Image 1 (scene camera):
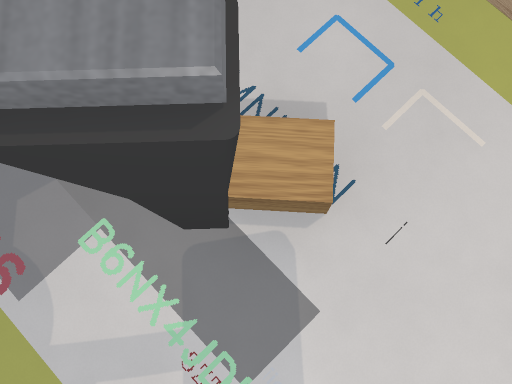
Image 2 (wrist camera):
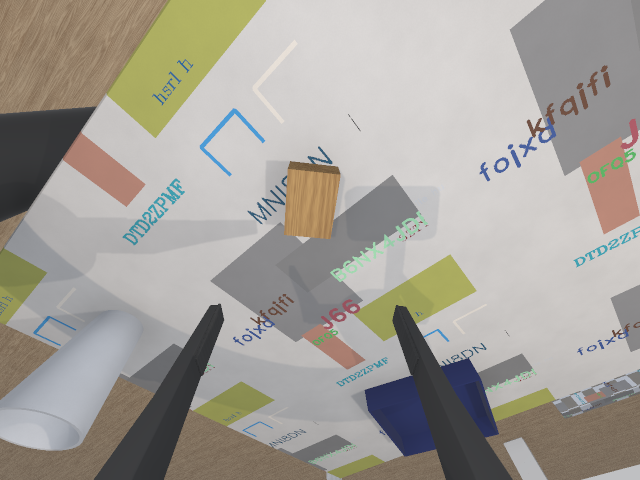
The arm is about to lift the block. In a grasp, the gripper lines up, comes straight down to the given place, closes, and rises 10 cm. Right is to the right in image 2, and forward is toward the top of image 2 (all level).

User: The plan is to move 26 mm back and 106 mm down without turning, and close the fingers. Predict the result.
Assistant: The fingers miss it, and close on air.

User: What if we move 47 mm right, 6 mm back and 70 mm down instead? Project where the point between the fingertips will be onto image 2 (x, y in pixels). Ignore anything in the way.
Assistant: (369, 250)

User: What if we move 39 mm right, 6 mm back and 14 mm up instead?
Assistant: (385, 339)

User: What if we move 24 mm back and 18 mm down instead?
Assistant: (310, 318)

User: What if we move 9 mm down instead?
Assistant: (309, 300)
